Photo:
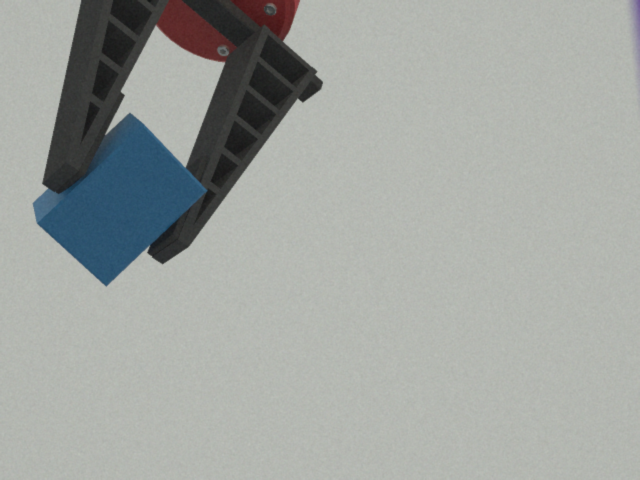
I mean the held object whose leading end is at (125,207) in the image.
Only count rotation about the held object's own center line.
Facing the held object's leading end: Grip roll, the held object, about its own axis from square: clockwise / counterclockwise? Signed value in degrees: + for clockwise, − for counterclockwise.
10
